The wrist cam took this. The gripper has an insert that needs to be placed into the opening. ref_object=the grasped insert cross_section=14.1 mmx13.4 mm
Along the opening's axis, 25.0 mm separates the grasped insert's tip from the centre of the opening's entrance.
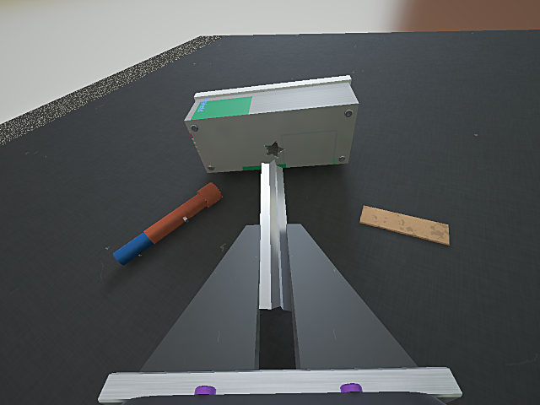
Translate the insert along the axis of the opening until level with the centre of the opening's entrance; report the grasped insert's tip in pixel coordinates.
(272, 146)
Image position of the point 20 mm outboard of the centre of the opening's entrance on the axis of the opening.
(273, 167)
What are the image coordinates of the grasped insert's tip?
(271, 168)
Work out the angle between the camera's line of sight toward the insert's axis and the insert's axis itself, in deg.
40 deg
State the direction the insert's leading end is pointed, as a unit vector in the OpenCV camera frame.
[-0.01, -0.75, 0.66]
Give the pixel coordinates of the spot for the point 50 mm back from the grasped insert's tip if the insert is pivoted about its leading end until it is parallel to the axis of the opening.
(267, 233)
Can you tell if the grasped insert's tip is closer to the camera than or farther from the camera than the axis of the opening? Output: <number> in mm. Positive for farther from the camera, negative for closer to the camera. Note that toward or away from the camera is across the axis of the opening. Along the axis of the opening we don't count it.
-4
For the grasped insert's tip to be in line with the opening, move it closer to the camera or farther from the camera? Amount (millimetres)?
Farther, 4 mm
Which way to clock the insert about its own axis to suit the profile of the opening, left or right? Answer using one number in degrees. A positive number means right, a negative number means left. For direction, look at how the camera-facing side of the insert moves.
-5
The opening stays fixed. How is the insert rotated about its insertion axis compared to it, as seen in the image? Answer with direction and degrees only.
clockwise 5 degrees
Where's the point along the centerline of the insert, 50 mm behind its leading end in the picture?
(272, 233)
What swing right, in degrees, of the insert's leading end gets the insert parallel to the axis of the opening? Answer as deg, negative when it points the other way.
3
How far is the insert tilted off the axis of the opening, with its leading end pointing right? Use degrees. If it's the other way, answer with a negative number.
-3
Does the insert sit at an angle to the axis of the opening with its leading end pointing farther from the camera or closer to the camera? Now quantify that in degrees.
0 deg
